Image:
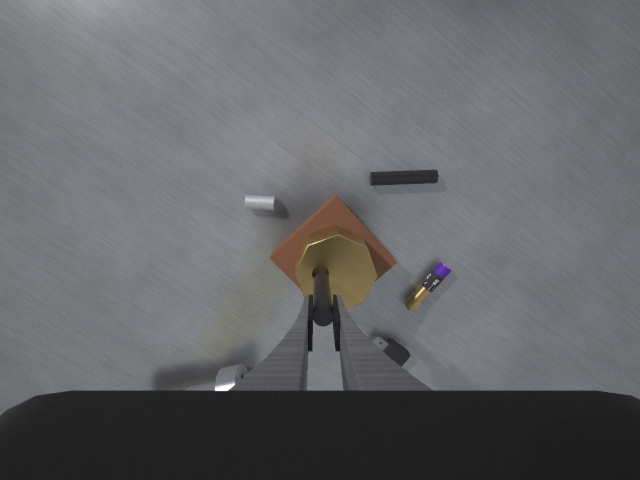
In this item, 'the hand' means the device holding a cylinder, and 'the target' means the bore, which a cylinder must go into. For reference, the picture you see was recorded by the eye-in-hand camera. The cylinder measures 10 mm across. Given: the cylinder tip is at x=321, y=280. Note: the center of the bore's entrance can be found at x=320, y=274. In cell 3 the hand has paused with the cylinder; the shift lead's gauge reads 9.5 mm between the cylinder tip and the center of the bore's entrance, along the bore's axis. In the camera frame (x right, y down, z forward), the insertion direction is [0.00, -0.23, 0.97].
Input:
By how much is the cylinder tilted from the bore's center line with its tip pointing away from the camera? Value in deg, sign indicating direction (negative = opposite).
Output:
-0.2
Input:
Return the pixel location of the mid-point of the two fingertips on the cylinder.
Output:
x=322, y=307
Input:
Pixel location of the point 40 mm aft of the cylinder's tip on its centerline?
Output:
x=322, y=309
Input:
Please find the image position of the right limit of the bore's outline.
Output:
x=329, y=273
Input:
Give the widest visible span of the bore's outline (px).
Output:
17 px
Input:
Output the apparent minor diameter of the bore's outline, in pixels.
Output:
16 px
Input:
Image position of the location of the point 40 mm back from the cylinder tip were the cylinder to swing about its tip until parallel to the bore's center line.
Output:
x=322, y=309
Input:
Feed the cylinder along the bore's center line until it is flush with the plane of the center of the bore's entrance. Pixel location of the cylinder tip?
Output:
x=321, y=275
